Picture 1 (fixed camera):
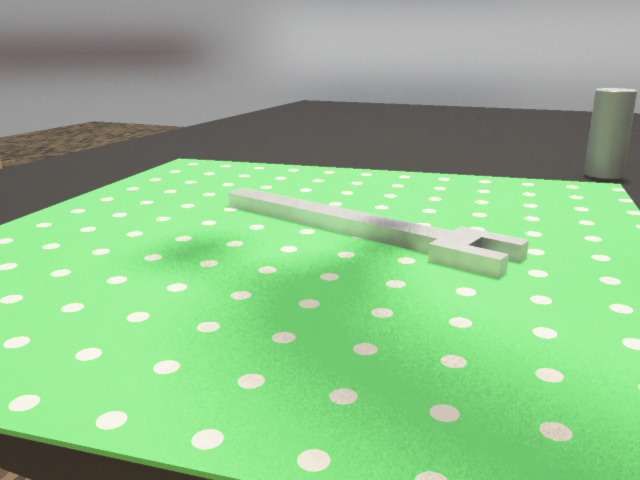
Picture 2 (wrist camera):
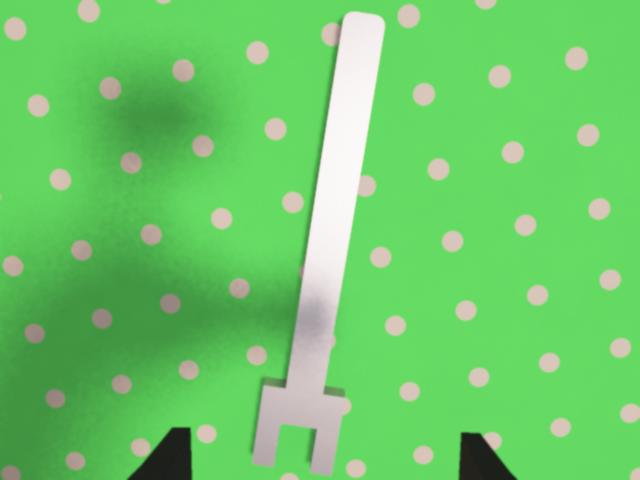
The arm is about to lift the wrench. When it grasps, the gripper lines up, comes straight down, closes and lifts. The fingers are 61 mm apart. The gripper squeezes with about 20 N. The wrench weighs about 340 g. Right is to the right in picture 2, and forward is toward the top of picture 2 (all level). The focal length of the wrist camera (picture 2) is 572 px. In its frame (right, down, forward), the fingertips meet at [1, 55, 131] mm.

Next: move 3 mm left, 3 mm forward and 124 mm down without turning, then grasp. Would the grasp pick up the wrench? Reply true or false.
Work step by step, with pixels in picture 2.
Open fingertips: [250, 309] and [388, 311]
Their height above the table: 18 mm
Way in: clear.
Between the pads: nothing. They close 8 mm short of it.
Answer: false
